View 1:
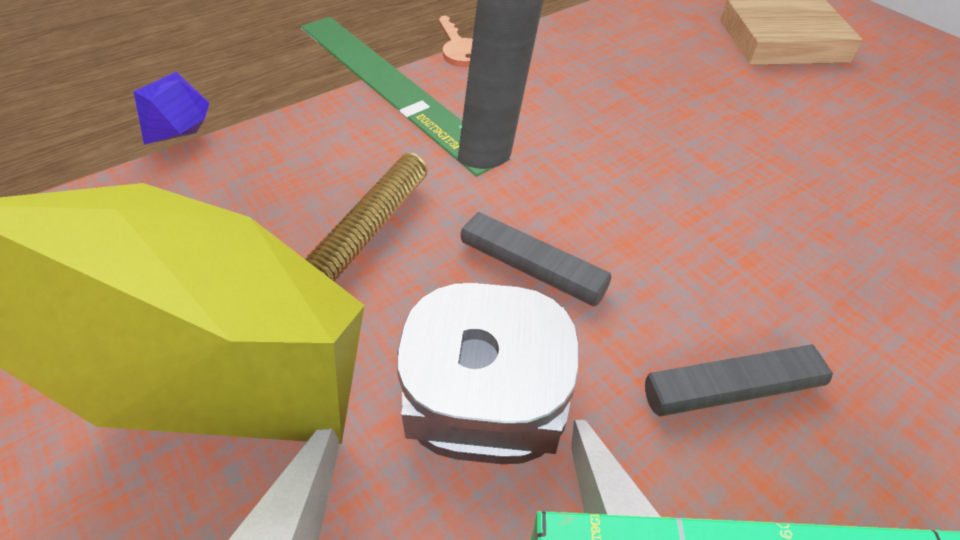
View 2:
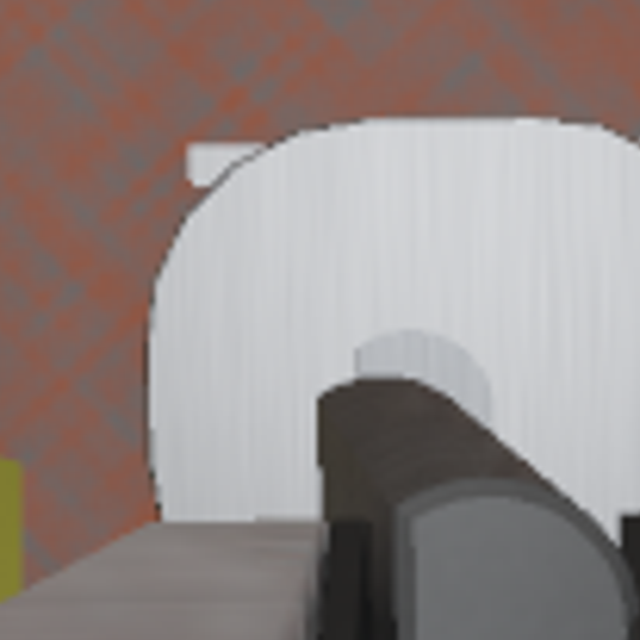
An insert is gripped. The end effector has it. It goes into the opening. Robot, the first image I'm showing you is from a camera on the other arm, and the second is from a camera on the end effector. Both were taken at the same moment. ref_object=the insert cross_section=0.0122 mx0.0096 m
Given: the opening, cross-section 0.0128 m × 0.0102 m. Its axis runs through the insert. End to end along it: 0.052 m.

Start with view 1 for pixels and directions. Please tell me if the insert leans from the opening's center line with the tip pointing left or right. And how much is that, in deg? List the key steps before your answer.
Tip at (478, 149)
20 mm back along its center line: (494, 51)
If it were straight, that would be at (480, 49)
The difference has a component of 13.7 px right
At about 6.21 px/mm, that's 13.7 / 6.21 = 2.2 mm
Its rear end leans asin(2.2 / 20) = 6° that way, so its tip points left
Answer: left, 6°
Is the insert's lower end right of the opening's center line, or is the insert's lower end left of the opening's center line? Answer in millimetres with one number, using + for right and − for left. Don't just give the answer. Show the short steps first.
Tip at (478, 149), opening at (474, 348)
Gap along the axis ≈ 62.9 mm
Pushed straight in, it lands at (475, 343)
Its miss has a component of 0.5 px right
Scale that way ≈ 3.84 px/mm
Offset = 0.5 / 3.84 = 0.1 mm
Answer: +0.1
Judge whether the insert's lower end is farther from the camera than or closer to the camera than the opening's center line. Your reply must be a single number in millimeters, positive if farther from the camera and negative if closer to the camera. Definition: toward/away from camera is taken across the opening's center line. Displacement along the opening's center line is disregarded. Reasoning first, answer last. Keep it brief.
Tip at (478, 149), opening at (474, 348)
Gap along the axis ≈ 62.9 mm
Pushed straight in, it lands at (475, 343)
Its miss has a component of 4.5 px farther from the camera
Scale that way ≈ 3.19 px/mm
Offset = 4.5 / 3.19 = 1.4 mm
Answer: +1.4
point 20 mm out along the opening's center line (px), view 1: (475, 300)
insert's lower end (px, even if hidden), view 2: (381, 484)
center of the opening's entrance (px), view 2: (409, 414)
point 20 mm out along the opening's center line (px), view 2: (402, 439)
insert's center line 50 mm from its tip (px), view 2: (483, 629)
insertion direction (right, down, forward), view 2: [-0.04, -0.10, 0.99]
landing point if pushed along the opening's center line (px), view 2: (409, 395)
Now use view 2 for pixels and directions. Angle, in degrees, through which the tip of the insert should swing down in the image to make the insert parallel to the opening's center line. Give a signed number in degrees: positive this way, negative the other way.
0
